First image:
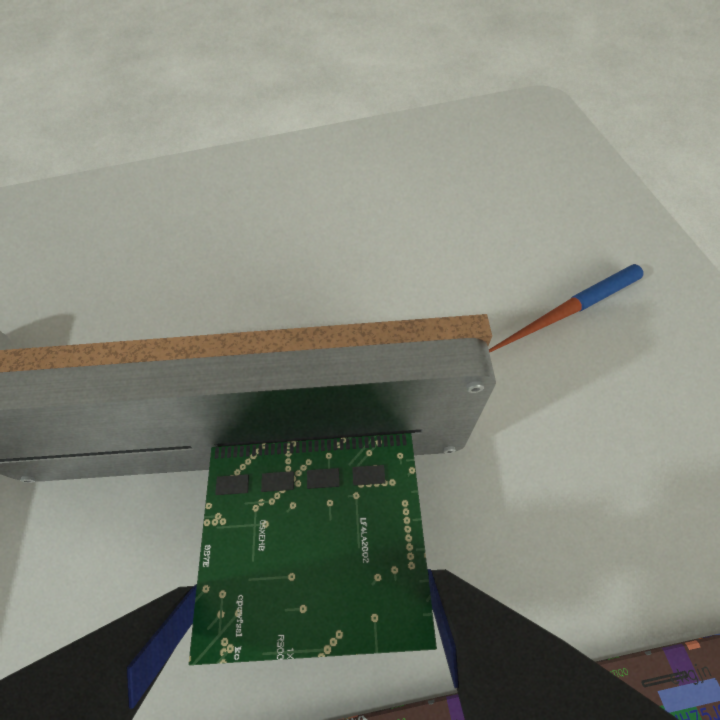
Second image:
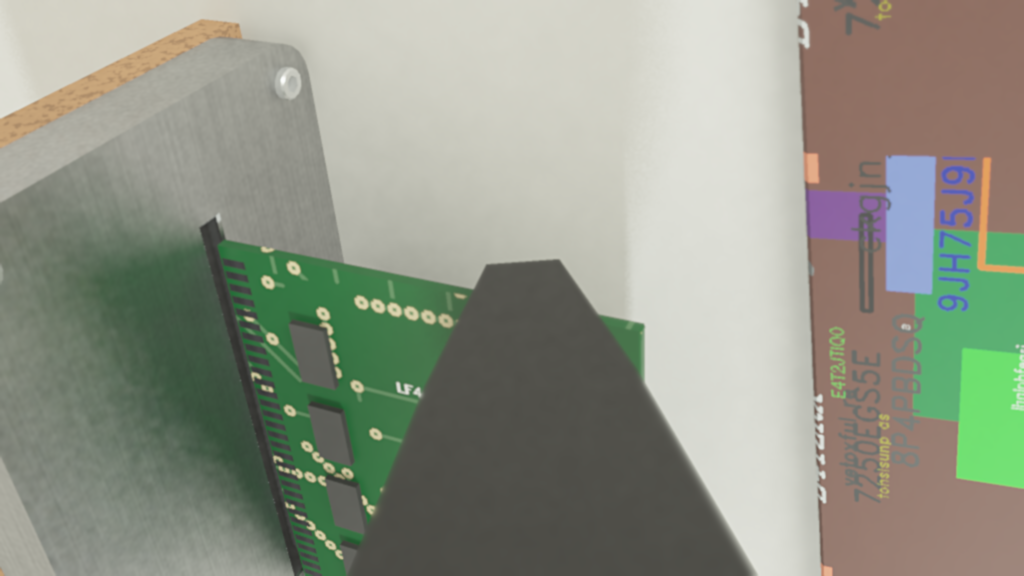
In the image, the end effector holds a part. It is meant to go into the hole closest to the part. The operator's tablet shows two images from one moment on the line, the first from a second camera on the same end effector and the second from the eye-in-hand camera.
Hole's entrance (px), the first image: [318, 438]
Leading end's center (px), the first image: [311, 440]
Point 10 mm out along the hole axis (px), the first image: [319, 469]
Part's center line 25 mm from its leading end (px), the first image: [311, 522]
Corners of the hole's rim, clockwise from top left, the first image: [214, 444], [422, 429], [421, 433], [218, 447]
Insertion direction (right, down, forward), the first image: [-0.06, -0.87, 0.49]
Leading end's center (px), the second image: [268, 427]
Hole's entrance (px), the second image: [261, 417]
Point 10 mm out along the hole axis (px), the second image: [317, 434]
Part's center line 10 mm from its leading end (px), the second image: [324, 443]
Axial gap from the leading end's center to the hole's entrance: 0.2 mm
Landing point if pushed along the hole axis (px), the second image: [267, 427]
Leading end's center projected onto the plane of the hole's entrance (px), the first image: [311, 440]
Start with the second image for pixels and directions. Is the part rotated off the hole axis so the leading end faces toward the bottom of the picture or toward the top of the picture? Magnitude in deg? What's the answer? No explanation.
1° down
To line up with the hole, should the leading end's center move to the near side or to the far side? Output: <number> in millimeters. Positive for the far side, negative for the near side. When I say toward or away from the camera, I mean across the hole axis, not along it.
-2.4
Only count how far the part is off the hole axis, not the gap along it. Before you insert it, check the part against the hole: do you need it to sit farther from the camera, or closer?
Closer
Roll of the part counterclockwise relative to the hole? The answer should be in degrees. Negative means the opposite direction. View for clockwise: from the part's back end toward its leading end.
0
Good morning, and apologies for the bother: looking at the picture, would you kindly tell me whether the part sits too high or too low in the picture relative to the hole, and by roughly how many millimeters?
Too low, by 1.1 mm
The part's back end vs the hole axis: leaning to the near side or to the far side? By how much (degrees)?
1° to the far side
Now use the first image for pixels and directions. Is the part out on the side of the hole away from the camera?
Yes
